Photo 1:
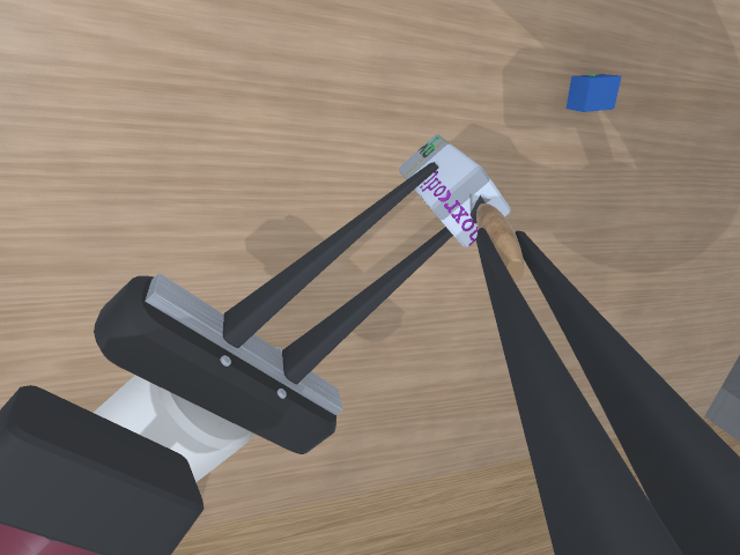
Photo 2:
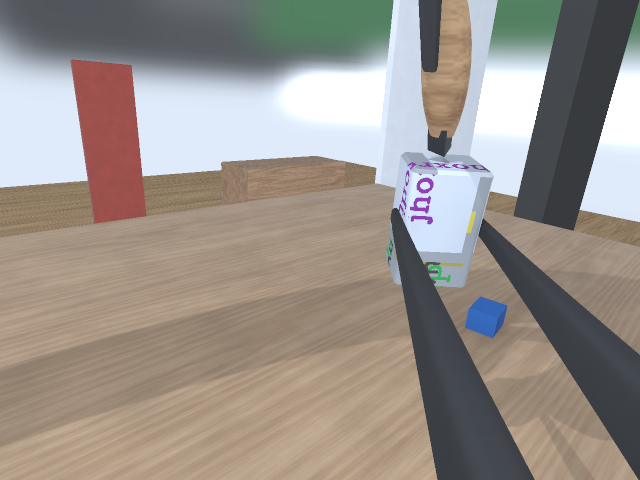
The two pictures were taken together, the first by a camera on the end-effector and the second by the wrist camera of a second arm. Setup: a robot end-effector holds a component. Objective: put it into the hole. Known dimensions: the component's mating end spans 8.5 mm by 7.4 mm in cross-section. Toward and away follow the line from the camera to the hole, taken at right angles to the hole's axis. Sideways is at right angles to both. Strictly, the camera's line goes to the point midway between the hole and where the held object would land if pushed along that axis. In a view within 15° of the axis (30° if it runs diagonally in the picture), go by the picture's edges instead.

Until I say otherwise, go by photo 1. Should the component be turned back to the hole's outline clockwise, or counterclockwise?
counterclockwise
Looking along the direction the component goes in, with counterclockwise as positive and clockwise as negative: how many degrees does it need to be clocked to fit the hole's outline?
31°
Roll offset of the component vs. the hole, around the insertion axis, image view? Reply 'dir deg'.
cw 31
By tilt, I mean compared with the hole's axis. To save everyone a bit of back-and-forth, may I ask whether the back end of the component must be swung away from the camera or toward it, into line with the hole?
Away
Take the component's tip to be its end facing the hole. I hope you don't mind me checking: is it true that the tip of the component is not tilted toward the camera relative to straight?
Yes
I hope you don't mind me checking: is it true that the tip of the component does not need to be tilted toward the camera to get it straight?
No
